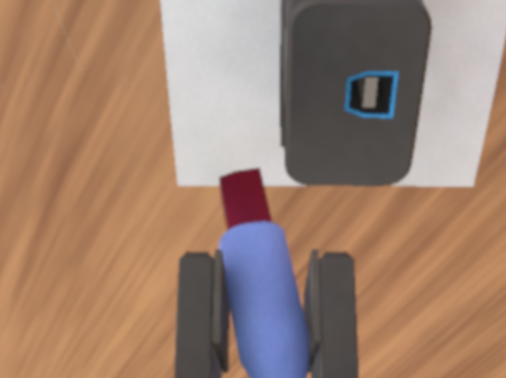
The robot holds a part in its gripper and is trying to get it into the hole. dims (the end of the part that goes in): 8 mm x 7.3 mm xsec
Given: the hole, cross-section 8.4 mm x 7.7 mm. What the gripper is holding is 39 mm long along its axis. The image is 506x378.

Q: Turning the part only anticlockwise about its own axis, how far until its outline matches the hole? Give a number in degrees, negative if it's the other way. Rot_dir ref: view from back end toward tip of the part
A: 0
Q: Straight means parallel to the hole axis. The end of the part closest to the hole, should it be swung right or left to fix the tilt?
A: It should be swung right.
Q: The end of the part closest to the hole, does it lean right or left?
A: It leans left.
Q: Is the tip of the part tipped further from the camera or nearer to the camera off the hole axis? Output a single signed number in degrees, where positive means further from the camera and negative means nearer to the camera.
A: -19
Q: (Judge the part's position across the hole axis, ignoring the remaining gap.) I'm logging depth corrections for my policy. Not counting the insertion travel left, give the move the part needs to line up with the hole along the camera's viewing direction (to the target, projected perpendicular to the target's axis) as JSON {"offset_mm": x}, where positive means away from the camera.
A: {"offset_mm": -10.2}
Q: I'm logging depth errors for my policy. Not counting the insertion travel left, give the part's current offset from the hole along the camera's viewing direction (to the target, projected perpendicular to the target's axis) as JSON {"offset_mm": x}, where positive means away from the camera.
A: {"offset_mm": 10.2}
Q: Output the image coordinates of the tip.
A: (239, 182)
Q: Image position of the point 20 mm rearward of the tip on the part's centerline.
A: (260, 281)
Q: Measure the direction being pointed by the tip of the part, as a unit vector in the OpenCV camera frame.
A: [-0.19, -0.85, 0.49]
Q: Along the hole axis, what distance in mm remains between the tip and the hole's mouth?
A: 9.7 mm
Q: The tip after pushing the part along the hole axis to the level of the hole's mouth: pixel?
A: (240, 150)
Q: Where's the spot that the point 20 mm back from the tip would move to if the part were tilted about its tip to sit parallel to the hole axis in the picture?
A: (235, 261)
